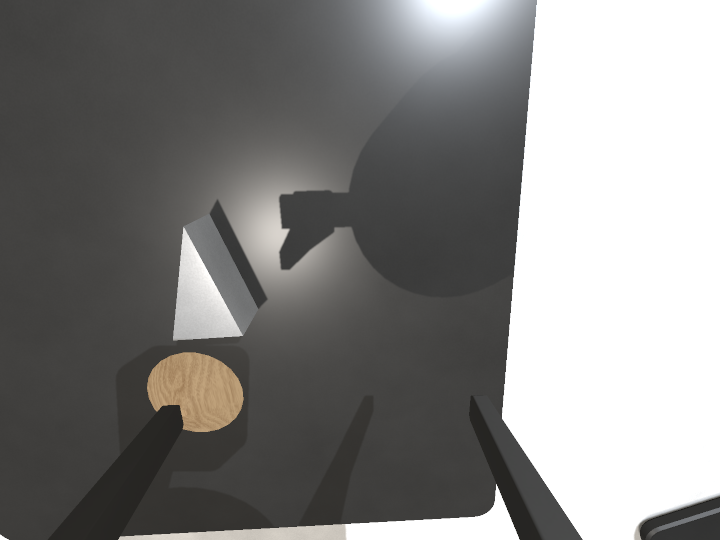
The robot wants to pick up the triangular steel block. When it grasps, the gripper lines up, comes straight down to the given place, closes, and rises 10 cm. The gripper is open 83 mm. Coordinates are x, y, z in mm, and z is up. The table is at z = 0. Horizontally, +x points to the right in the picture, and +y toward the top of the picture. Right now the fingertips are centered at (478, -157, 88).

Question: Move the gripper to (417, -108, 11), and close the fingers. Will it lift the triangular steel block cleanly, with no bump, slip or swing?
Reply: No

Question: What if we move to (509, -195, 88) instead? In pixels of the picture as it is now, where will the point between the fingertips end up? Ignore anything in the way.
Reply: (424, 508)

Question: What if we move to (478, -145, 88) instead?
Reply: (325, 375)

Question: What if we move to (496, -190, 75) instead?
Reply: (381, 463)

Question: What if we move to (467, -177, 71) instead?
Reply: (300, 424)

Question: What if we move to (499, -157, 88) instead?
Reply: (396, 409)

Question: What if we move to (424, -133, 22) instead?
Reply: (208, 263)

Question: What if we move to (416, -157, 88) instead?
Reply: (109, 412)

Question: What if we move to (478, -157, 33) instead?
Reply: (335, 323)
